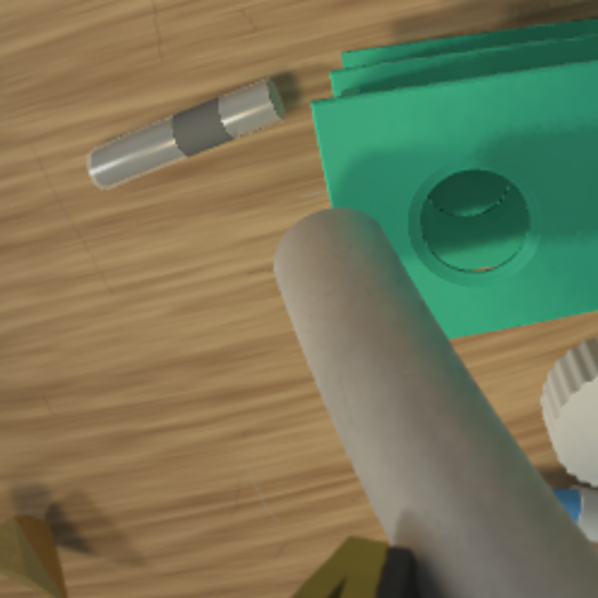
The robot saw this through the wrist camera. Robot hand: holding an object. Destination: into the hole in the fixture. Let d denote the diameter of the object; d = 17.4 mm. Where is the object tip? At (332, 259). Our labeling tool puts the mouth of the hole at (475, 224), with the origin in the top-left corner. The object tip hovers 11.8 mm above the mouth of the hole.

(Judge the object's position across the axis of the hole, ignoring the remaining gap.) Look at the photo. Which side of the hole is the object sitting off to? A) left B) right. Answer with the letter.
A
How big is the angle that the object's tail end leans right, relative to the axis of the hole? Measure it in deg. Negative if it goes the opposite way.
+20
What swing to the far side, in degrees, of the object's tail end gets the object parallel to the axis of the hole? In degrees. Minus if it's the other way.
-14
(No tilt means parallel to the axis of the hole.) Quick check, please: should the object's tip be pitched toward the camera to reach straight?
No
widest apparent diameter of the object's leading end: 118 px
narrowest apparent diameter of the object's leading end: 96 px
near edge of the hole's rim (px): (478, 171)
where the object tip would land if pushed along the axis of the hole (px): (338, 228)
